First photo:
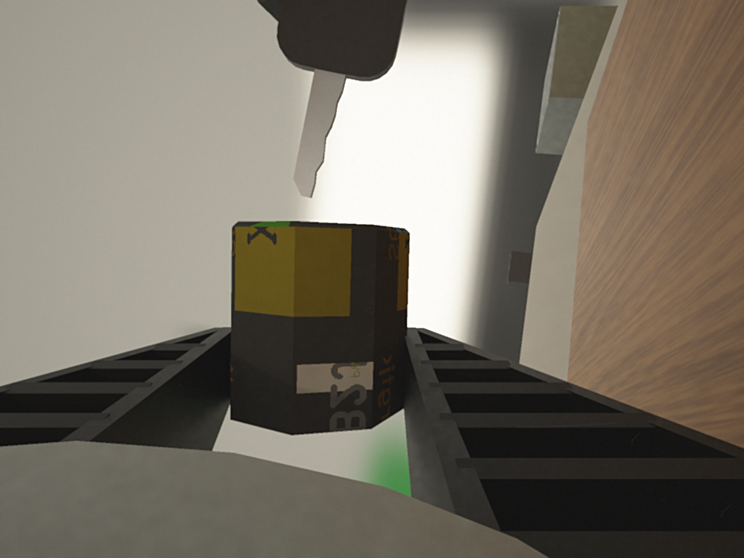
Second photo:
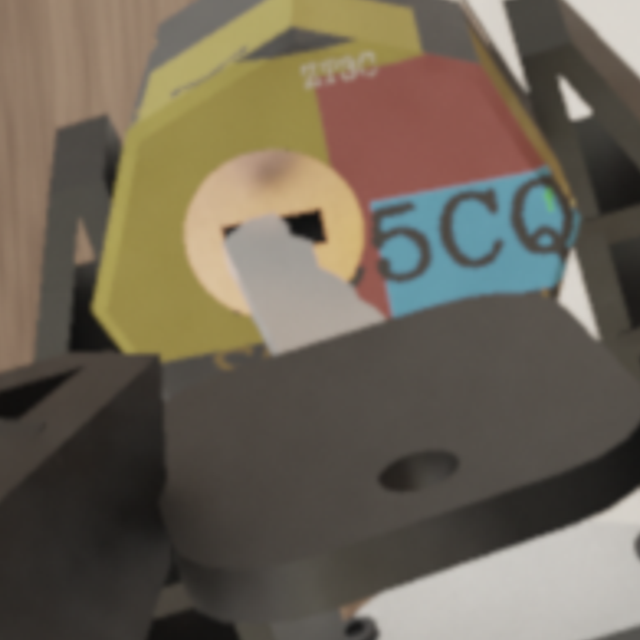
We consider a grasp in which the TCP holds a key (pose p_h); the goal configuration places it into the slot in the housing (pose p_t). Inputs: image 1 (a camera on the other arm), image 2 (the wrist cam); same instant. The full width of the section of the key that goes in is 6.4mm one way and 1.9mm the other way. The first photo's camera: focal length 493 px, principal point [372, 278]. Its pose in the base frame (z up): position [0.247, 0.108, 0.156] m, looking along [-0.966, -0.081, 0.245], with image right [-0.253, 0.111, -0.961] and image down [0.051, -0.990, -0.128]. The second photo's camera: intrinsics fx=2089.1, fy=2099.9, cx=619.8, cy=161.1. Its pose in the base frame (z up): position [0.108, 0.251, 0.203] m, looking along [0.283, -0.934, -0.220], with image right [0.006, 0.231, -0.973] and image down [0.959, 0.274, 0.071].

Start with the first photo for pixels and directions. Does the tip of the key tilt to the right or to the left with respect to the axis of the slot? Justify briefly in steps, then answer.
Tip at [306, 197]
30 mm back along its center line: [336, 47]
If it were straight, that would be at [309, 47]
The difference has a component of 26.7 px to the right
At about 5.03 px/mm, that's 26.7 / 5.03 = 5.3 mm
Its rear end leans asin(5.3 / 30) = 10° that way, so its tip points to the left
Answer: Left
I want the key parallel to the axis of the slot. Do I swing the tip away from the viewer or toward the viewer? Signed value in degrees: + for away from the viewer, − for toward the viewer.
-4
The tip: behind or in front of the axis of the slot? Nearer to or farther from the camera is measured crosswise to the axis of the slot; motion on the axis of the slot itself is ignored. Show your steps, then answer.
The first photo: tip at [306, 197], slot at [303, 226]
The second photo: tip at [264, 229], slot at [274, 234]
Let g be the gap along the axis, d the offset away from the first photo's camera, and s the offset to the right in the first photo
s ≈ 0.5 mm
In the first photo it looks 6.0 mm out along the axis: 1.0 g - 0.04 d = 6.0
In the second photo it looks -0.4 mm out along the axis: 0.31 g - 0.84 d - 0.44 s = -0.4
Solving: g = 6.1 mm, d = 2.5 mm
Answer: Behind
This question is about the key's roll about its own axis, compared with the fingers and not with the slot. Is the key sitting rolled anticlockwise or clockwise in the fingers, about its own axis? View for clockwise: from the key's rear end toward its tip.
Anticlockwise
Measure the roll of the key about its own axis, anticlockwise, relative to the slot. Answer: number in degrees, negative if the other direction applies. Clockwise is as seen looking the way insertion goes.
3
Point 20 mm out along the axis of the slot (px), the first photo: [305, 125]
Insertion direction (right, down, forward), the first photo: [-0.03, 1.00, 0.06]
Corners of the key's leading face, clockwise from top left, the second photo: [246, 219], [274, 211], [281, 237], [253, 246]
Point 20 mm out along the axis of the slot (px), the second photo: [270, 336]
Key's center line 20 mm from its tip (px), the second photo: [324, 328]
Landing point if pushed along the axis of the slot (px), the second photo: [265, 201]
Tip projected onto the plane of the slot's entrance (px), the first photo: [305, 227]
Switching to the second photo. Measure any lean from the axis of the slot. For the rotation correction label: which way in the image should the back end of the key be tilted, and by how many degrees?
Left, 11°
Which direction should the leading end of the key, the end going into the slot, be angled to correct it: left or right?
right
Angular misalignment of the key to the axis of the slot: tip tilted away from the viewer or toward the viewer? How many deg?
1° away
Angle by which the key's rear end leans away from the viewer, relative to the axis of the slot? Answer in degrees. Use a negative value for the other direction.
-1
